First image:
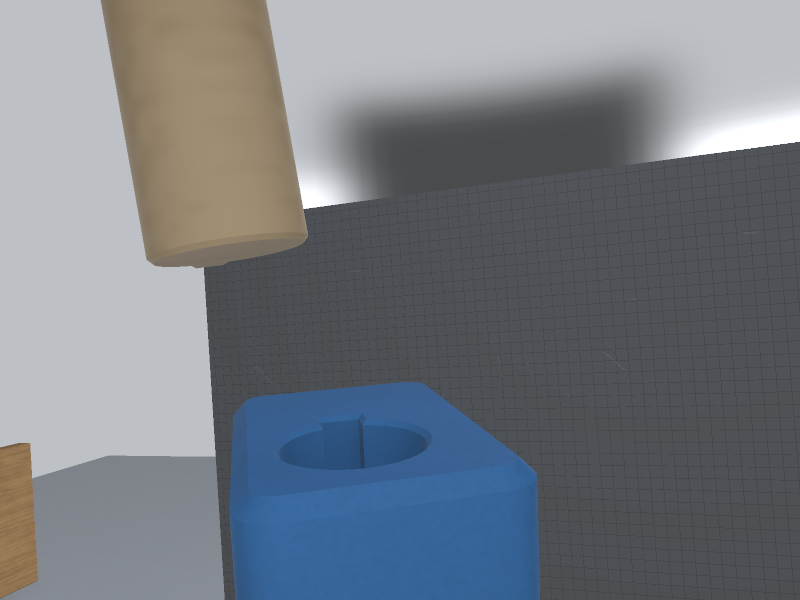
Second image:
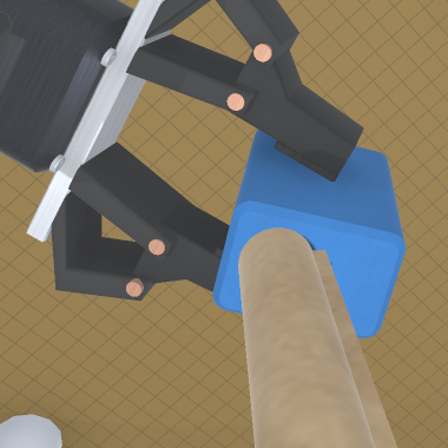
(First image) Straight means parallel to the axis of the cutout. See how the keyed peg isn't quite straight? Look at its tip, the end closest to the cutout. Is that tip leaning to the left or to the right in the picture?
Right
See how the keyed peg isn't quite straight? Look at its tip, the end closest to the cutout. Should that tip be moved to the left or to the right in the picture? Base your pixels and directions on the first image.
Left
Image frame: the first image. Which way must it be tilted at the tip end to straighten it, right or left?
left
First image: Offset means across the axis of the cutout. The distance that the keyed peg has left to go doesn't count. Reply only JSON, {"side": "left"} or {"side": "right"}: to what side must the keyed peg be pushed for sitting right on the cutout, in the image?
{"side": "right"}
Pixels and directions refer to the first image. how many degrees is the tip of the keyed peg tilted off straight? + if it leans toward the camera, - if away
+7°
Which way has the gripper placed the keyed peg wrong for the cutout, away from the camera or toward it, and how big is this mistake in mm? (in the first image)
Toward the camera, 4.1 mm.
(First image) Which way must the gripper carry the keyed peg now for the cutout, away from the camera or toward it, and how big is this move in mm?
Away from the camera, 4.1 mm.
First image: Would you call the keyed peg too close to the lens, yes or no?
Yes
